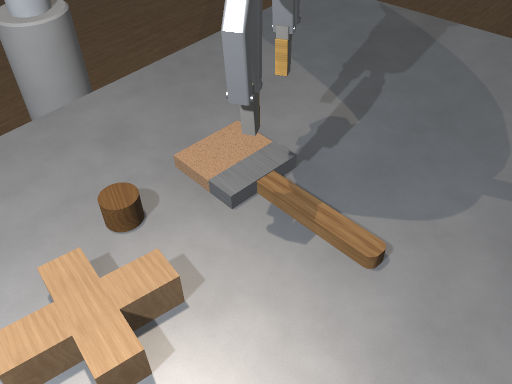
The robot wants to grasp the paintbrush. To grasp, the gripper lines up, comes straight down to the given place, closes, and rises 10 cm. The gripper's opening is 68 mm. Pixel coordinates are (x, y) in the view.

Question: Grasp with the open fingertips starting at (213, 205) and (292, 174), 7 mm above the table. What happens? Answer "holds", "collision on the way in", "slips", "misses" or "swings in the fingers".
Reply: holds
